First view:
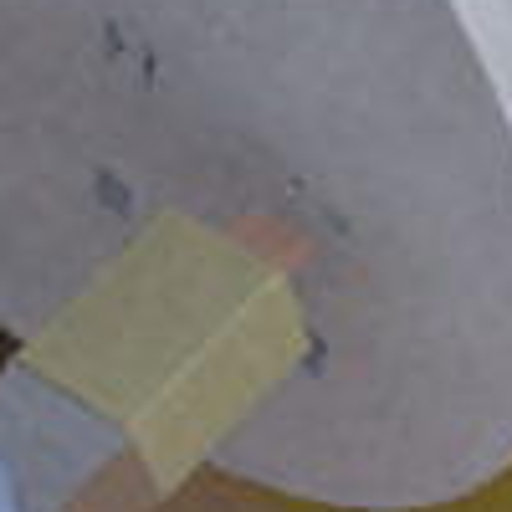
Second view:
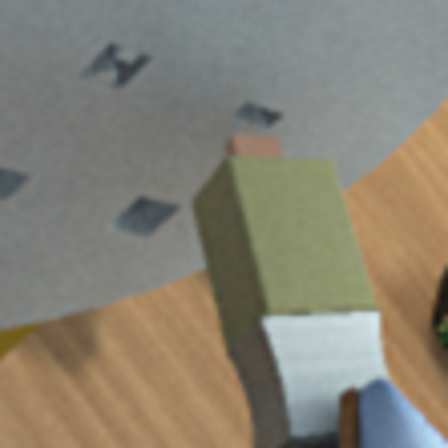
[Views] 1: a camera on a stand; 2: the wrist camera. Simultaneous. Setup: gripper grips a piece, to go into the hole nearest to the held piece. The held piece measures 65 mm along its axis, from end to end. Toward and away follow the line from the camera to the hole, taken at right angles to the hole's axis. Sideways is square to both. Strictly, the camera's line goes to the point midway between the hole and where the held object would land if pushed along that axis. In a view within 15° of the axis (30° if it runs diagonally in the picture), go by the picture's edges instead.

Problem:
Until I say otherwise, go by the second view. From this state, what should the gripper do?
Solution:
Swing the piece's rear end 5° right and 5° to the near side, pivoting on its tip. Twist it 19° clockwise, as seen from its rear end. Shift the piece 1.5 mm right. Then slide it straight in.

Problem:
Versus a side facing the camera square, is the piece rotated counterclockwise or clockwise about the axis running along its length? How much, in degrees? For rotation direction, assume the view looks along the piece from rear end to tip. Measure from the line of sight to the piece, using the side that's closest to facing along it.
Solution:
Hard to tell from this view: somewhere between 47° clockwise and 13° clockwise. A closer look or another angle would help.
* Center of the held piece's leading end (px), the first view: [282, 229]
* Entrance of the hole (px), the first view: [319, 207]
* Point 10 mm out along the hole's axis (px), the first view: [223, 295]
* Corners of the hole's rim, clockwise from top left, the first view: [292, 176], [350, 222], [346, 239], [289, 193]
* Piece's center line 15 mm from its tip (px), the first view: [138, 376]
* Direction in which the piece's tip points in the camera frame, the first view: [0.69, -0.65, 0.33]
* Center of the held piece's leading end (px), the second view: [250, 140]
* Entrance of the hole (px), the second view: [257, 115]
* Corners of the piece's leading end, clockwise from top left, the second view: [232, 133], [277, 135], [268, 146], [223, 144]
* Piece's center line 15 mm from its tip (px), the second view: [288, 278]
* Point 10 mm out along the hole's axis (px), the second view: [290, 196]
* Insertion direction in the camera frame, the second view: [-0.34, -0.78, 0.52]
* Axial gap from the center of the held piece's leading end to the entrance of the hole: 2.6 mm
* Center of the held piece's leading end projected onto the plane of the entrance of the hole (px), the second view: [242, 119]
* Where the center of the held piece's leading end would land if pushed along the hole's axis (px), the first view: [306, 207]
